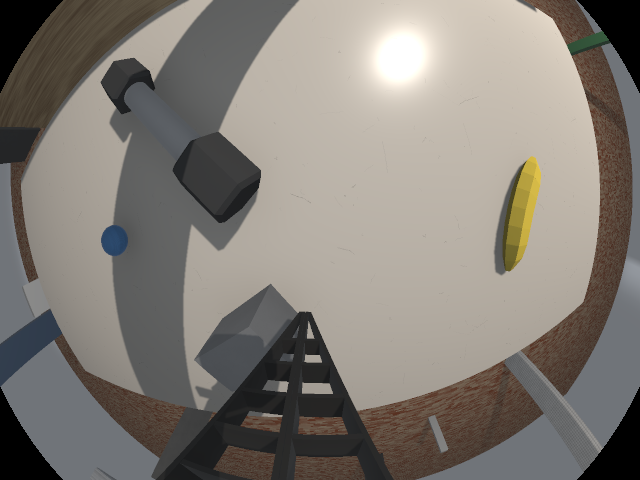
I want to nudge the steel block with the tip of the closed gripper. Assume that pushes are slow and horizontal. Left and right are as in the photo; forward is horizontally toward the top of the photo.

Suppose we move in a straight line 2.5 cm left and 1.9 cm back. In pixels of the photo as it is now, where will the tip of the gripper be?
(268, 337)

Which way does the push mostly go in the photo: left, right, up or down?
left

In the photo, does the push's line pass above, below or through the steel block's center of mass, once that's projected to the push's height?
Through it

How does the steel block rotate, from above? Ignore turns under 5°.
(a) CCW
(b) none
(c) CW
b

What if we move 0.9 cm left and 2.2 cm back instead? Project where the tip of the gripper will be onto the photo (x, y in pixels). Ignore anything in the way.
(292, 342)
